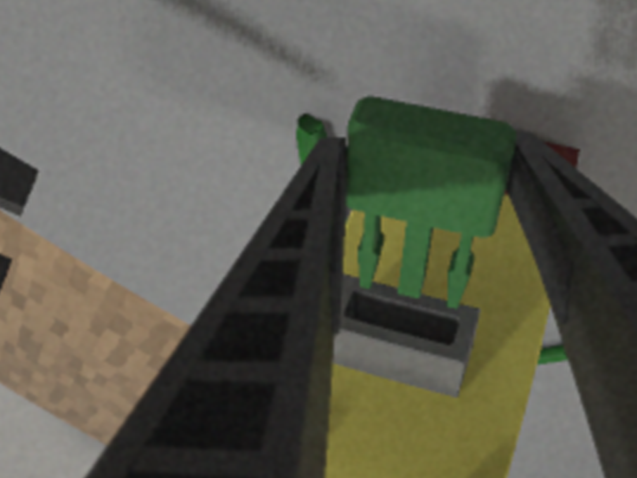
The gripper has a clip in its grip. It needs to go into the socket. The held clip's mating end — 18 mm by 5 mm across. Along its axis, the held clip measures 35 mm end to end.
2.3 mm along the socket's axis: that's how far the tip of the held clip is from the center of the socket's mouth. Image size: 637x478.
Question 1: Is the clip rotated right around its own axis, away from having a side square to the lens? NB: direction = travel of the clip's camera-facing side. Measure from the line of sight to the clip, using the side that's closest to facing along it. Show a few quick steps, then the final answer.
Across its tip, its midline runs from [363, 274] to [460, 296]
Square to the camera, that would run from [362, 279] to [460, 292]
So it's rolled about 7° left
=> no
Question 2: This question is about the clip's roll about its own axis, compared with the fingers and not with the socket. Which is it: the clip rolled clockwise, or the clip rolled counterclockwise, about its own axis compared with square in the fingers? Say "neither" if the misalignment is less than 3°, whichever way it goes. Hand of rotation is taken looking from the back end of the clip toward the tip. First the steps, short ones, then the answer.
Across its tip, its midline runs from [363, 274] to [460, 296]
Square in the fingers, that would run from [361, 285] to [460, 285]
So it's rolled about 16° clockwise
=> clockwise
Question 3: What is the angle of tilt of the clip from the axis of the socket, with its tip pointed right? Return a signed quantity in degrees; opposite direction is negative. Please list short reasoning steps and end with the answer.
Tip at [411, 286]
30 mm back along its center line: [429, 153]
If it were straight, that would be at [416, 171]
The difference has a component of 13.0 px right
At about 7.46 px/mm, that's 13.0 / 7.46 = 1.7 mm
Its back end leans asin(1.7 / 30) = 3° that way, so its tip points left
=> -3
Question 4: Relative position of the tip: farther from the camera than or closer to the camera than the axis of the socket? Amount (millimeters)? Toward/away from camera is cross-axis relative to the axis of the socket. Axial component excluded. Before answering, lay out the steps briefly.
Tip at [411, 286], socket at [401, 317]
Gap along the axis ≈ 2.3 mm
Pushed straight in, it lands at [411, 293]
Its miss has a component of 24.6 px farther from the camera
Scale that way ≈ 5.3 px/mm
Offset = 24.6 / 5.3 = 4.6 mm
=> farther, 4.6 mm
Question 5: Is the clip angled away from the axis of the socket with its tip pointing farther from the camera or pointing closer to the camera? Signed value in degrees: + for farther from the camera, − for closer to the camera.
-6
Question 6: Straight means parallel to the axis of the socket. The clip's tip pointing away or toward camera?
toward
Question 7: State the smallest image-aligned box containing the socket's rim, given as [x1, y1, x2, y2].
[342, 288, 461, 346]
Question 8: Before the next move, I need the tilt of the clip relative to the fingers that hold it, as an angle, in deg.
67°
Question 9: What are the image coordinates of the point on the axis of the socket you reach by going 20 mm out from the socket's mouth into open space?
[403, 251]
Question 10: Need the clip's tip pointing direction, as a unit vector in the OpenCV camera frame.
[0.02, 0.77, 0.64]
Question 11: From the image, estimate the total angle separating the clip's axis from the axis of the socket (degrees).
7°
